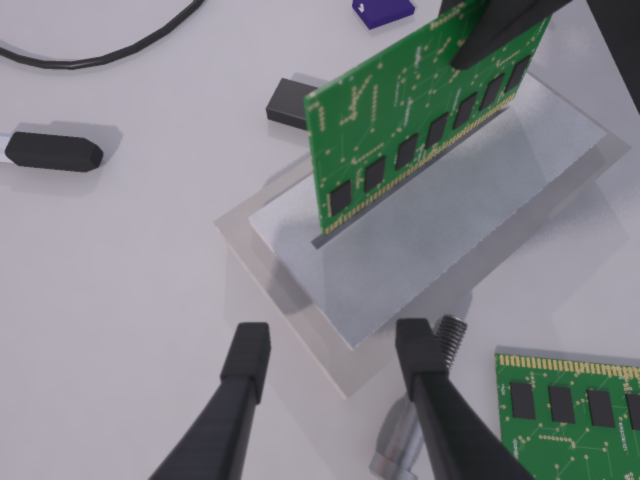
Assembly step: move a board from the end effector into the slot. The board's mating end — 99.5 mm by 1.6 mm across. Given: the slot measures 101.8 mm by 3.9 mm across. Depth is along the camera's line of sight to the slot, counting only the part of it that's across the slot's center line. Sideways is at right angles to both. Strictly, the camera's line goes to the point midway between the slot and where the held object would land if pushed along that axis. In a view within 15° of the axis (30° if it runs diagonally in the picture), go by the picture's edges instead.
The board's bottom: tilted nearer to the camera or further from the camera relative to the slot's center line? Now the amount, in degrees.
Nearer, 4°
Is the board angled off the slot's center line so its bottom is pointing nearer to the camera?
Yes
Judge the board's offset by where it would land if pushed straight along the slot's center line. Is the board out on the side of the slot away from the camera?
Yes
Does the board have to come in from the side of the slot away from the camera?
Yes
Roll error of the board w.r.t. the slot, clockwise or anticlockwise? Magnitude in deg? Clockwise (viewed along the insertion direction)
0°
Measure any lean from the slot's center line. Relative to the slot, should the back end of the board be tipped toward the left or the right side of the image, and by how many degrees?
Toward the right side, 6 degrees
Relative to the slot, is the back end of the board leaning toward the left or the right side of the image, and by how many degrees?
Toward the left side, 6 degrees
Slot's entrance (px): (418, 168)
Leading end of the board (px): (425, 160)
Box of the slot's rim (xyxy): [311, 101, 509, 249]
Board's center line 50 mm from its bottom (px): (458, 33)
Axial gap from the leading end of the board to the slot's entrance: 2.7 mm
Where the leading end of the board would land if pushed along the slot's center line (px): (423, 164)
